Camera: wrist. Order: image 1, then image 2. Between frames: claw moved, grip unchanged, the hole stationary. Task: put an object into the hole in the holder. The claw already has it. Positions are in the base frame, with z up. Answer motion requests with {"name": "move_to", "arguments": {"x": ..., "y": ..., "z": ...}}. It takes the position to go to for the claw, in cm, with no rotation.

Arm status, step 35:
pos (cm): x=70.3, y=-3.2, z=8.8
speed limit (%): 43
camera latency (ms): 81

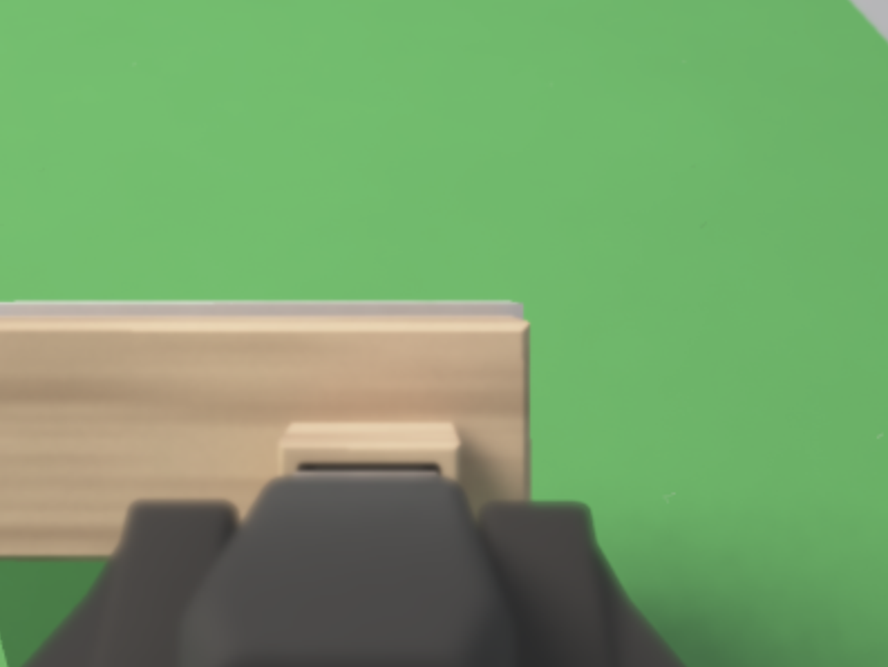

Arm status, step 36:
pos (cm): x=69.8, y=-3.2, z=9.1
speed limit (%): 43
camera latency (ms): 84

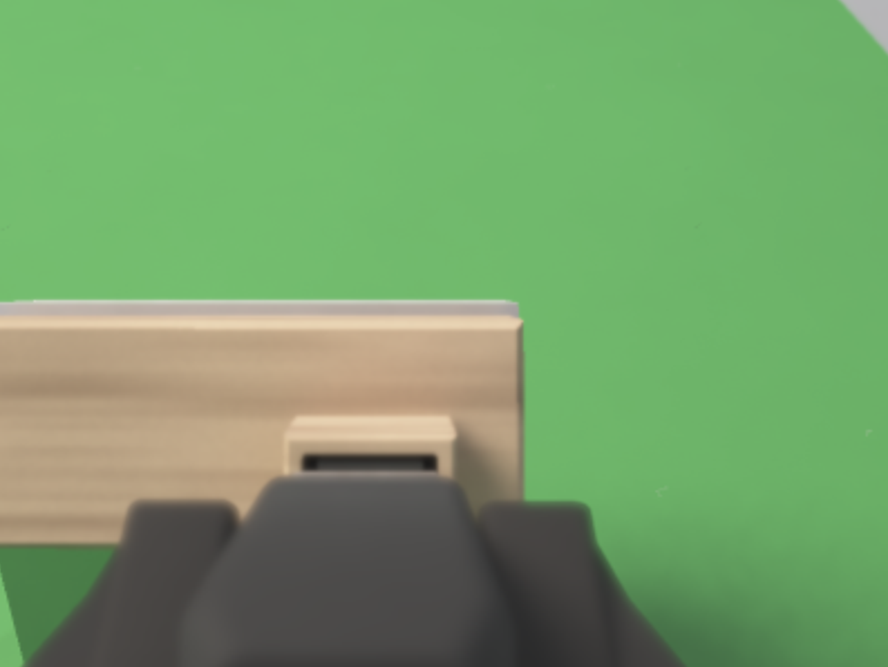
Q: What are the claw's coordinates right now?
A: x=69.8, y=-3.2, z=9.1
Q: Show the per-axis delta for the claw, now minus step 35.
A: x=-0.5, y=0.0, z=0.3
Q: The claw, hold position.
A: {"name": "move_to", "arguments": {"x": 69.8, "y": -3.2, "z": 9.1}}
